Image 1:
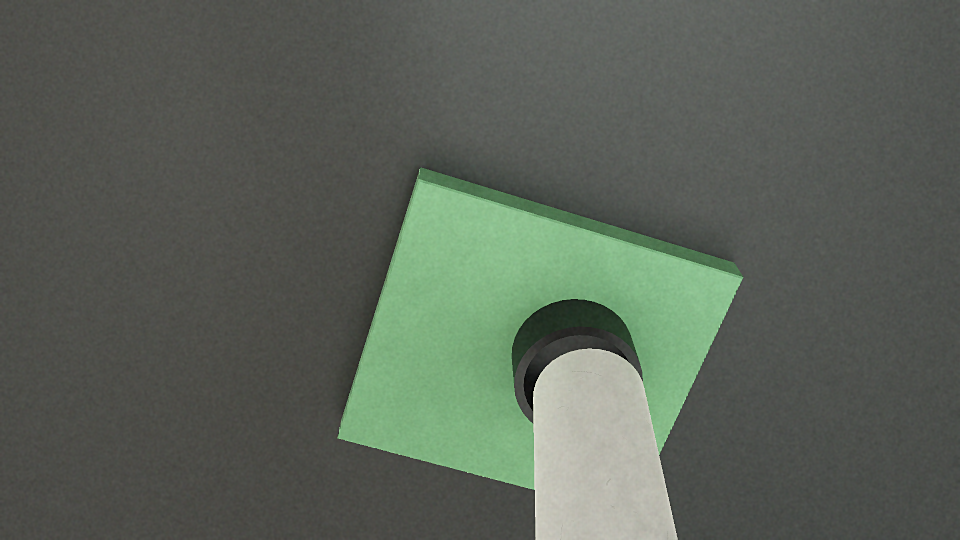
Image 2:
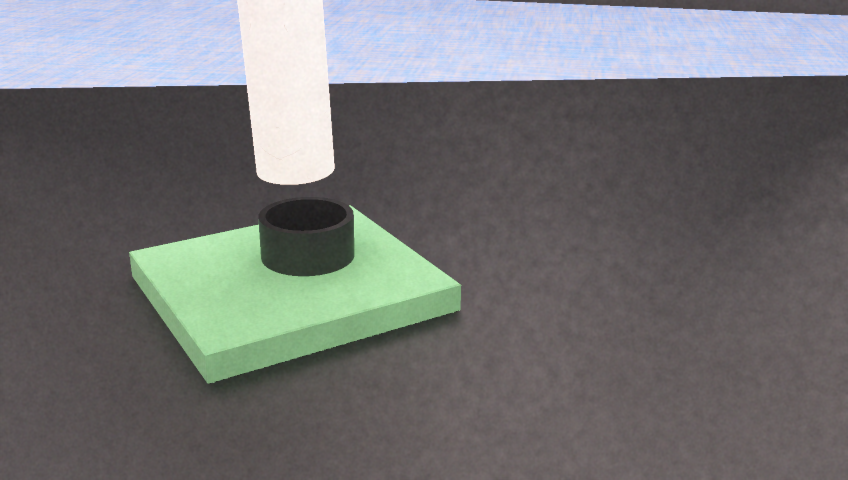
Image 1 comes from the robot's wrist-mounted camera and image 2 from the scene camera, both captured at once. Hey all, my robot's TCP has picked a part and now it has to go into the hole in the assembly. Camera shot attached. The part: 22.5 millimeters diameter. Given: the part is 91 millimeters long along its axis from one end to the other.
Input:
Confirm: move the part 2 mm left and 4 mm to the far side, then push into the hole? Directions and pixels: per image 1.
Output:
Not yet. Tilt the part's rear end 3 degrees right, pivoting on its tip. Then make that move, and guide it straight in.
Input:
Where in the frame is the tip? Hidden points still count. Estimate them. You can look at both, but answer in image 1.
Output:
(588, 397)
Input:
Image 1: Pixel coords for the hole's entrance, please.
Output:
(578, 383)
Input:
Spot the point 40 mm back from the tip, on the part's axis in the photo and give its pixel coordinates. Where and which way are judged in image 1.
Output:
(603, 524)
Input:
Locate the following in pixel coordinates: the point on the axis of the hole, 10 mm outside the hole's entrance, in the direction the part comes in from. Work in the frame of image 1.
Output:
(583, 408)
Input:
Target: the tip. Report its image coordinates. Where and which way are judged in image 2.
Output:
(295, 169)
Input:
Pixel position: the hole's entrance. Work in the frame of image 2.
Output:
(306, 214)
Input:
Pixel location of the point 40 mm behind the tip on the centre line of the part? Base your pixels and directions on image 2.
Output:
(283, 32)
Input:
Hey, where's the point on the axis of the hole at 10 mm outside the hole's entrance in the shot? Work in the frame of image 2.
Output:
(304, 182)
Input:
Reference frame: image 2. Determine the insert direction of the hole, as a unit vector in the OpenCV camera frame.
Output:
[-0.01, 0.91, 0.41]
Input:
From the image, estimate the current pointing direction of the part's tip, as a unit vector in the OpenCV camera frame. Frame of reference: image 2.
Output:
[0.02, 0.89, 0.45]
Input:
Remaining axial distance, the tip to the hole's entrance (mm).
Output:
13 mm
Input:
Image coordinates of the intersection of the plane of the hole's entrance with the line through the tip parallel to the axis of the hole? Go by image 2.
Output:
(297, 210)
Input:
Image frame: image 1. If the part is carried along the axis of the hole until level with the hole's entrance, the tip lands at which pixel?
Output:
(582, 366)
